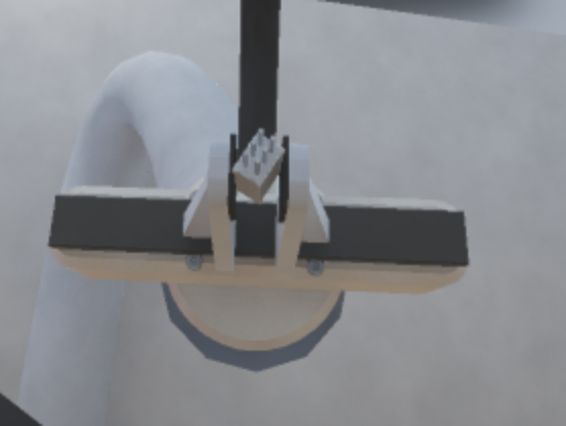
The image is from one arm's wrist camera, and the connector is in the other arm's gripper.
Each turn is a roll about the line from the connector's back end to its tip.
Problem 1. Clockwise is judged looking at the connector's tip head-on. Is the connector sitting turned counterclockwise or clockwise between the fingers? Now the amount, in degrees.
31° clockwise
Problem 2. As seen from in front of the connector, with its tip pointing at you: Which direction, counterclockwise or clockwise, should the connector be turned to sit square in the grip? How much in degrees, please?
31° counterclockwise
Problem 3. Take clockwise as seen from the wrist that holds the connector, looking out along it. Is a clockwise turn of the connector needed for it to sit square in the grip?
yes
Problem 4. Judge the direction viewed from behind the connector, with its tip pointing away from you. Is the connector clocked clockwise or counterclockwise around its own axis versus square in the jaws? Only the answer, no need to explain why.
counterclockwise
